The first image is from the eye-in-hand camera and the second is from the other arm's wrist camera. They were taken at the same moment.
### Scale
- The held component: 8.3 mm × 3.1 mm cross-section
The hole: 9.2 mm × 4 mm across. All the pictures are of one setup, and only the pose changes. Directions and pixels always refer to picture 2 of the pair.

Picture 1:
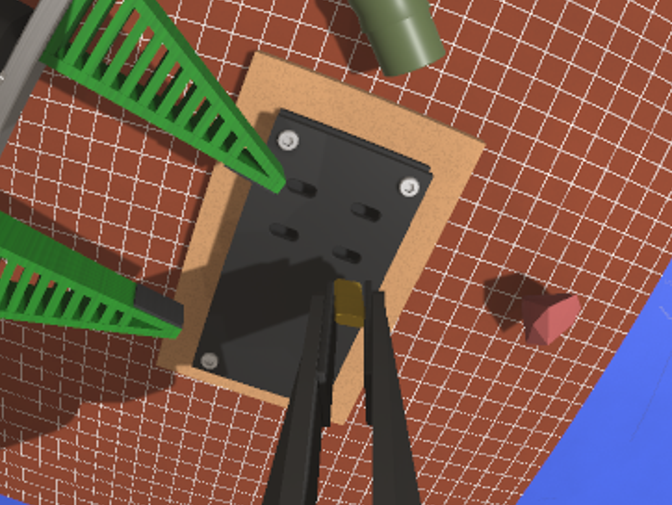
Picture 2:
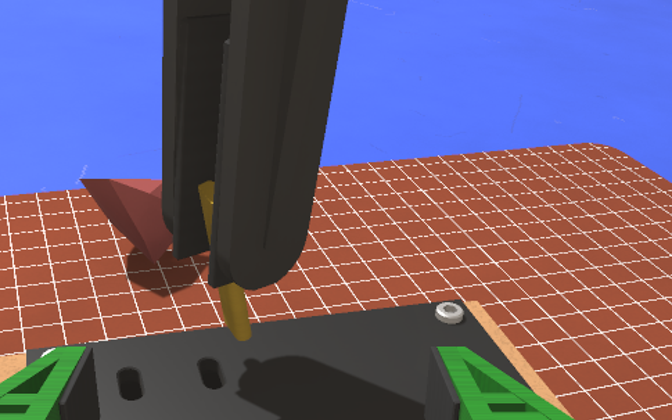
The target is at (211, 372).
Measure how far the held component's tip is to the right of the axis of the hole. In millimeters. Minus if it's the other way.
4.9
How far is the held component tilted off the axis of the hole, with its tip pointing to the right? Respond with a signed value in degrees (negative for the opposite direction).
9
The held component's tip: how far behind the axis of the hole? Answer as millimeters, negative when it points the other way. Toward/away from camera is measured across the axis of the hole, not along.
3.8
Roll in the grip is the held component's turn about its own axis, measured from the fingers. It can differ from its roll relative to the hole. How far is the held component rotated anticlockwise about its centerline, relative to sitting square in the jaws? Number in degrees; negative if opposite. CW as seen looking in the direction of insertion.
-14
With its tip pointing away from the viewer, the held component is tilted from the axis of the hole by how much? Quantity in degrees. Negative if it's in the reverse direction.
4
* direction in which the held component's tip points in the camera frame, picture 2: [0.09, 0.74, 0.67]

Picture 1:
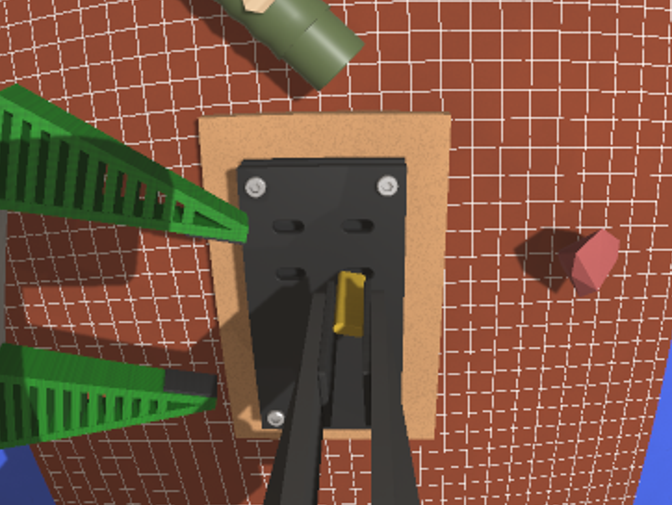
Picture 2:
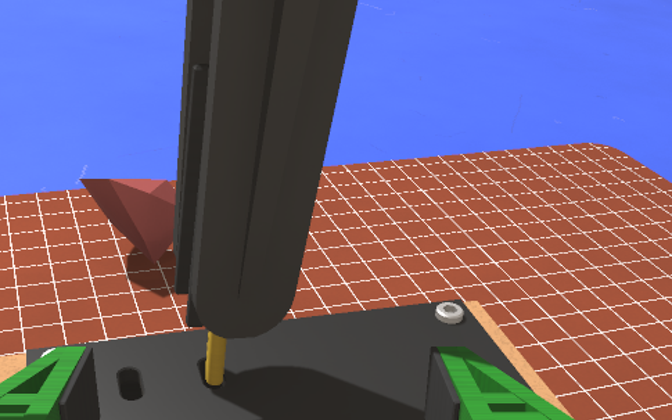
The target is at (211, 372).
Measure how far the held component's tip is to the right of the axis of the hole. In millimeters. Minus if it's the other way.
0.5
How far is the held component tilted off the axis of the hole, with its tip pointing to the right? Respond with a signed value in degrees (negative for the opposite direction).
-4
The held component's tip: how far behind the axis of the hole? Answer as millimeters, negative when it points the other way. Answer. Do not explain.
-1.7
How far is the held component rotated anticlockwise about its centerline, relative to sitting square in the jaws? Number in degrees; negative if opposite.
-13
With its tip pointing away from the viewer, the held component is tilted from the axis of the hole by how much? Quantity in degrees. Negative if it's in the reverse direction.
-1
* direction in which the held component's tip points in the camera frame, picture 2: [-0.12, 0.79, 0.60]

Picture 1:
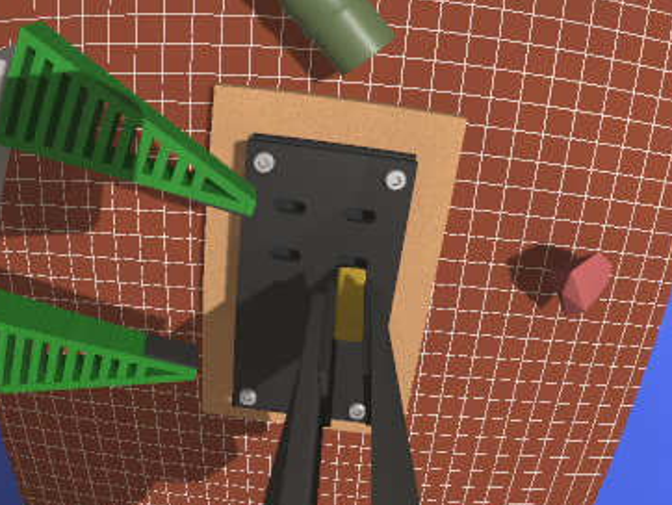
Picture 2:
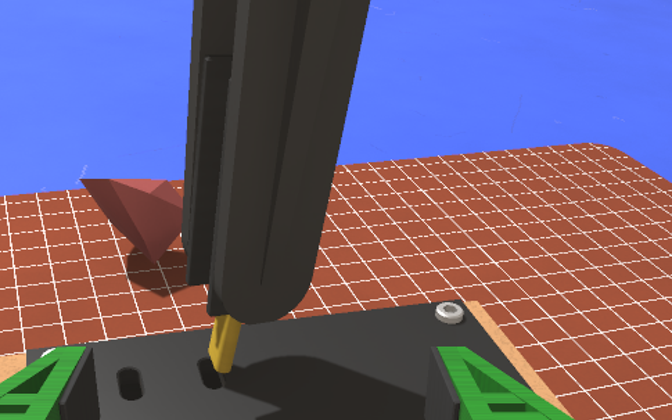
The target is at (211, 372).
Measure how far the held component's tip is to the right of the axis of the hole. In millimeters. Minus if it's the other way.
1.4
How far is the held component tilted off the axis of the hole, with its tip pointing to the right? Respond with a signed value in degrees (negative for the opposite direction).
-10
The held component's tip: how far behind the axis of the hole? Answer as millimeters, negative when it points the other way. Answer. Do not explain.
0.3
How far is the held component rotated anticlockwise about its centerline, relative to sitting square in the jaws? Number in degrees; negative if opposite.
-9
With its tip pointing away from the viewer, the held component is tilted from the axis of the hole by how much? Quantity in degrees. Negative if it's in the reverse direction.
-4
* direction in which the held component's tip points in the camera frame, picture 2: [-0.23, 0.82, 0.53]
